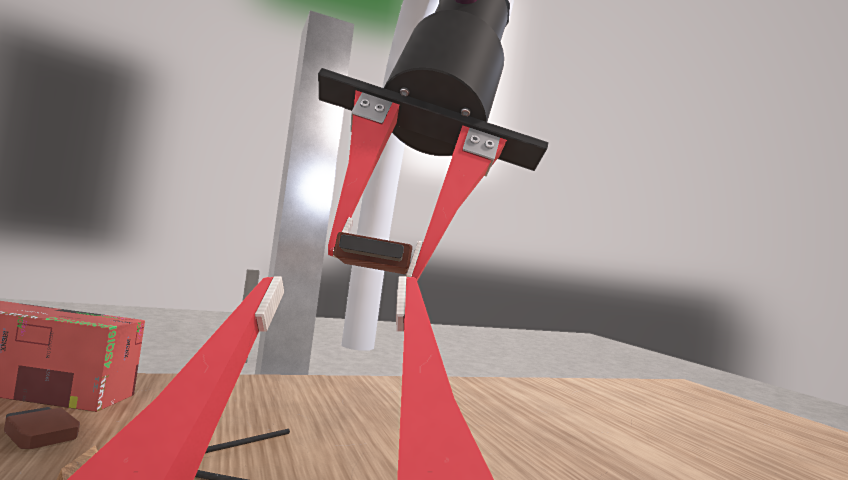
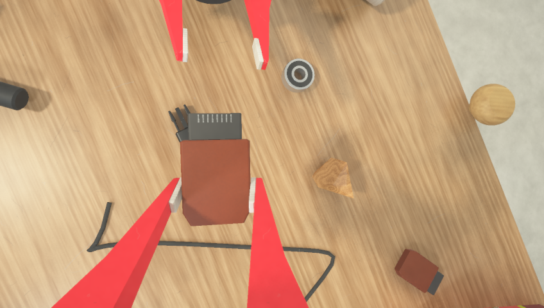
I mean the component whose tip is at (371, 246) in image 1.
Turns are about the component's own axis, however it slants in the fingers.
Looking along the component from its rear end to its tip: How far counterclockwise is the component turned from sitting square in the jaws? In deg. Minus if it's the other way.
-9
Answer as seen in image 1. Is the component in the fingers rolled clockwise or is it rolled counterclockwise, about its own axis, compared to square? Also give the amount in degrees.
9 degrees counterclockwise
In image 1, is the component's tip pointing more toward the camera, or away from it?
Toward
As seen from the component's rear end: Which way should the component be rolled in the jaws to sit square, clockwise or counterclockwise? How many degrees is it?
9 degrees counterclockwise
